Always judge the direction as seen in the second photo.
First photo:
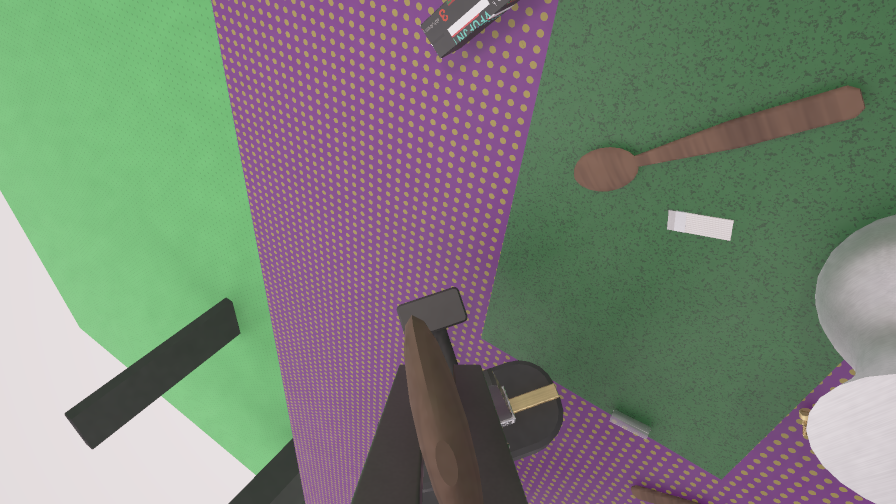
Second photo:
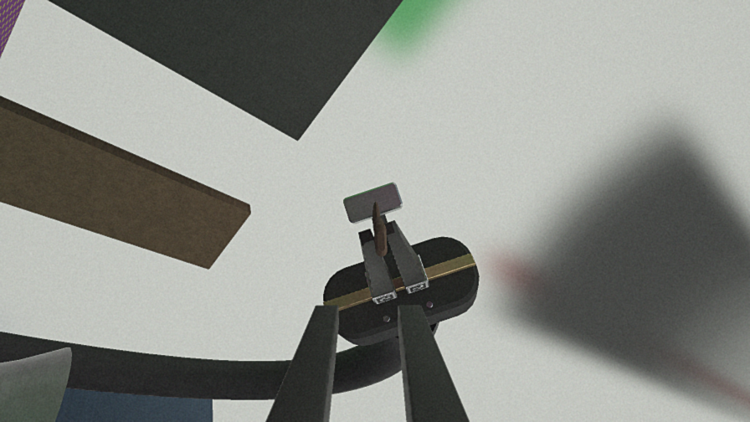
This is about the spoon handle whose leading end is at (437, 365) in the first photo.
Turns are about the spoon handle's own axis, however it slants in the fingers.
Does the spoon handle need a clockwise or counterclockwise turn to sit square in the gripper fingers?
counterclockwise
